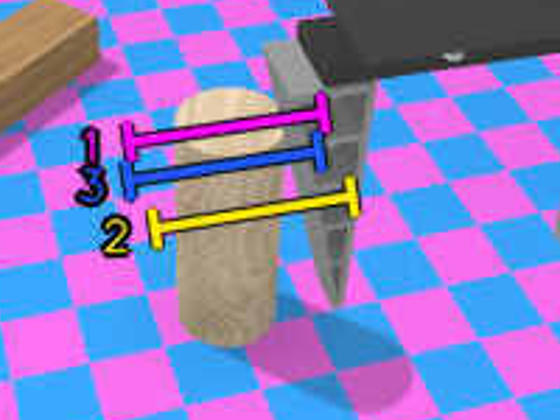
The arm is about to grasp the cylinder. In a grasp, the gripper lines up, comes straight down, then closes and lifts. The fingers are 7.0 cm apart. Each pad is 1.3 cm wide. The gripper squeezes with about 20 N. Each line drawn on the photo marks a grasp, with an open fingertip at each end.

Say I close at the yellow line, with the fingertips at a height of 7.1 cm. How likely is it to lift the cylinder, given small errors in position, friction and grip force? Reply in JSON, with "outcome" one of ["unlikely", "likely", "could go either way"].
{"outcome": "unlikely"}
